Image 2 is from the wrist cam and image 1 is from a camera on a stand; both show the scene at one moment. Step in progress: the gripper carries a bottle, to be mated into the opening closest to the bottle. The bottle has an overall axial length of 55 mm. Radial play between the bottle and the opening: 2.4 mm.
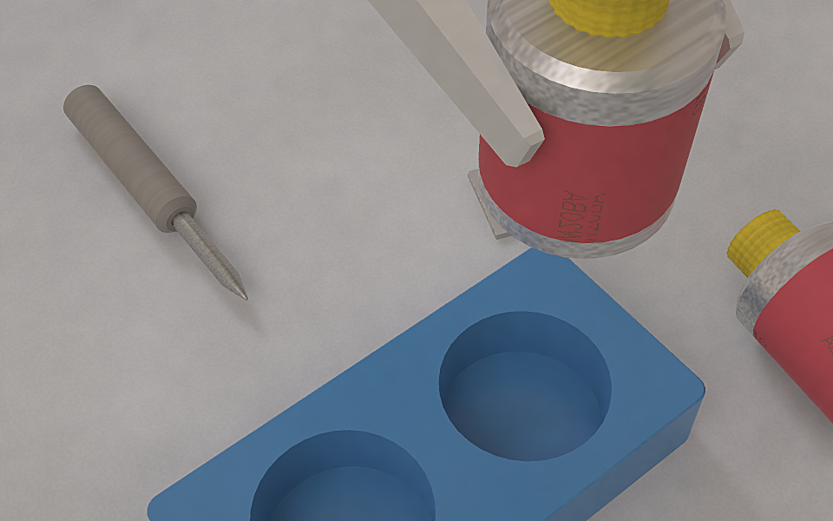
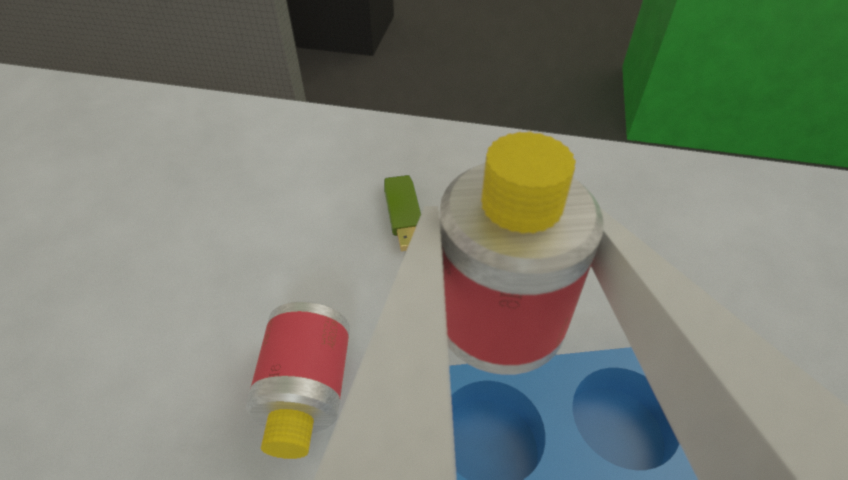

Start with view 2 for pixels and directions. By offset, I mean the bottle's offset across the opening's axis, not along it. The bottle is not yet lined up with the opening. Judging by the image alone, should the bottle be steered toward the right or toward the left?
Toward the right
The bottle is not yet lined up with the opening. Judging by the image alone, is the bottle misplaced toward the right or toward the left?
Toward the left
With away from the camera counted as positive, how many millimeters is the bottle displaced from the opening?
1.8 mm
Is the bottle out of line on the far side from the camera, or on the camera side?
On the far side from the camera, 1.8 mm.
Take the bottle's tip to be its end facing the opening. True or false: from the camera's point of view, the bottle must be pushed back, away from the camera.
False
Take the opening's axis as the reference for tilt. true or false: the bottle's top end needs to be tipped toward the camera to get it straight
true
